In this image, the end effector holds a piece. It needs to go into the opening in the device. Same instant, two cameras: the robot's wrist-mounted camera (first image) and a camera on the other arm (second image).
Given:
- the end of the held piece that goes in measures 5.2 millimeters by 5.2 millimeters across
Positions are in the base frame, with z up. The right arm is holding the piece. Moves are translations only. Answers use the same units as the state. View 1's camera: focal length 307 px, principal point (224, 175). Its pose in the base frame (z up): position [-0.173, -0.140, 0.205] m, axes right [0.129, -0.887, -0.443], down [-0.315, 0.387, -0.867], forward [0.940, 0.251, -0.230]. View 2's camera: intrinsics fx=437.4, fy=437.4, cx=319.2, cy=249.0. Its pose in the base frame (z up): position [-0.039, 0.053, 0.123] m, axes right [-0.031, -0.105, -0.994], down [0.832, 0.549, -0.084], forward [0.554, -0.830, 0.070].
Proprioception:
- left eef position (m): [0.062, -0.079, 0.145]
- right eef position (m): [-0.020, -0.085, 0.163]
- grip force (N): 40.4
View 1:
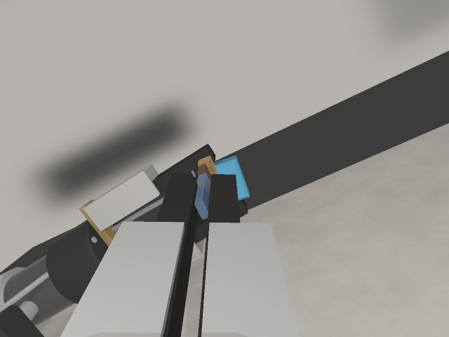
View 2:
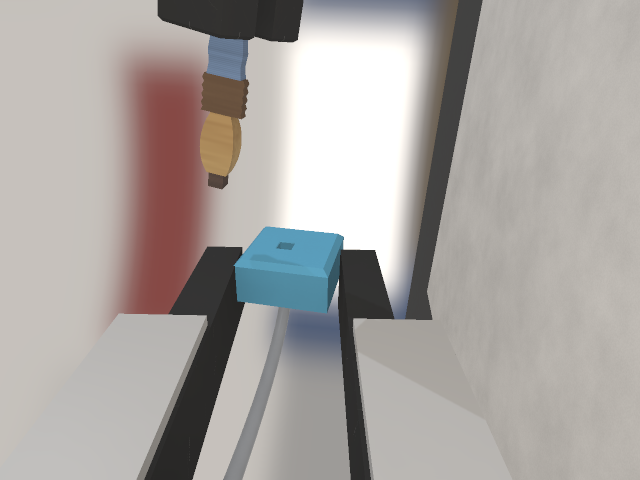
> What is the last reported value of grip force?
40.4 N
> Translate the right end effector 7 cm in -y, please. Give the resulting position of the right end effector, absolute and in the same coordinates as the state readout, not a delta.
[-0.020, -0.155, 0.163]
